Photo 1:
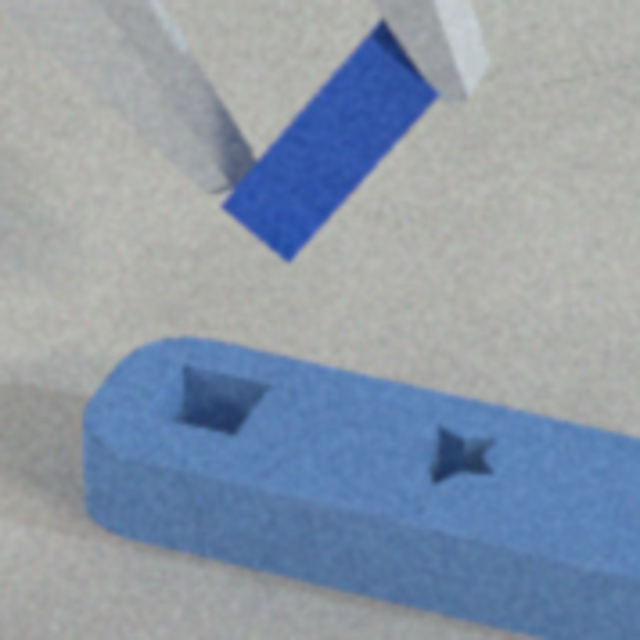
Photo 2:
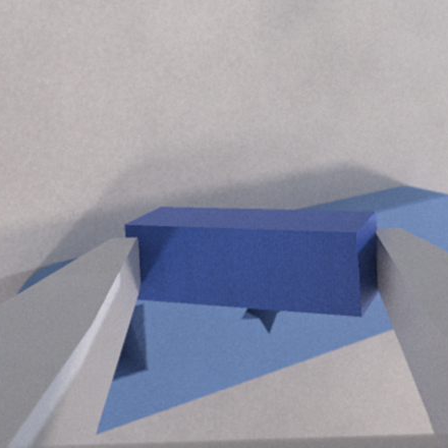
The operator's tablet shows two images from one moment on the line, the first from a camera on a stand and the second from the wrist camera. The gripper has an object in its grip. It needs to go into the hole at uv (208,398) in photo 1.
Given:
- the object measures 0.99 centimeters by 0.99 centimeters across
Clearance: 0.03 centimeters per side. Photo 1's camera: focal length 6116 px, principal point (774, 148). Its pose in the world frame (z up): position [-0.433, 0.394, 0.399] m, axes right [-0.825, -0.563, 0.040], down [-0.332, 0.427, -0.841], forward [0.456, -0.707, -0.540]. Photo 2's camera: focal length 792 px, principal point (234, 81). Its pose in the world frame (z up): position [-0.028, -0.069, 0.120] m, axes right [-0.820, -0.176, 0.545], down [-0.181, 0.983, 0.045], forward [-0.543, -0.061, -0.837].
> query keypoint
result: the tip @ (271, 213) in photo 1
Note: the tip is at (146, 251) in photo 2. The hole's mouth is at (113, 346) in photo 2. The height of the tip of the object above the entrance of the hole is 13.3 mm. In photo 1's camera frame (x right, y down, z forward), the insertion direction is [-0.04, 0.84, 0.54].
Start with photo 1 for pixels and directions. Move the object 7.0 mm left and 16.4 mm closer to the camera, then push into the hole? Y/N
No. Tilt the object's rear end 32° left and 13° farther from the camera, pivoting on its tip. Then make that move, and push it straight in.

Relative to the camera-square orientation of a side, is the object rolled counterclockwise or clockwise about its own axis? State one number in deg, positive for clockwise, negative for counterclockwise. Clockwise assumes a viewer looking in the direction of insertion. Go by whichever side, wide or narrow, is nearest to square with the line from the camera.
-2
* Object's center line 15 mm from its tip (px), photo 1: (343, 132)
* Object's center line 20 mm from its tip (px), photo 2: (285, 257)
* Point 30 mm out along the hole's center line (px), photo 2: (218, 427)
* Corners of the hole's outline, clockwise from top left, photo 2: (78, 321), (142, 304), (146, 369), (83, 389)
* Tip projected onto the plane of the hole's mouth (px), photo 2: (106, 231)
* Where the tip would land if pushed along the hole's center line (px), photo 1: (271, 313)
